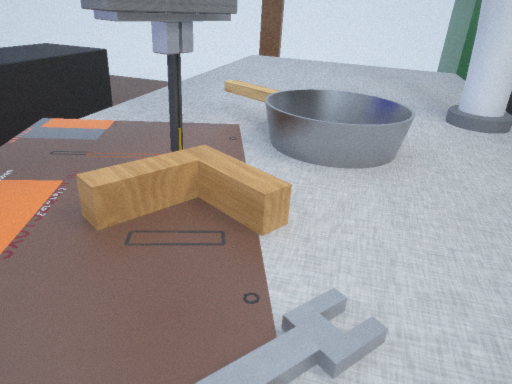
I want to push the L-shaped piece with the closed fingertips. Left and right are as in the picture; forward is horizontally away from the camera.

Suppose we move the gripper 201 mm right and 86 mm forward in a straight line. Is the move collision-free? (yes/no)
no
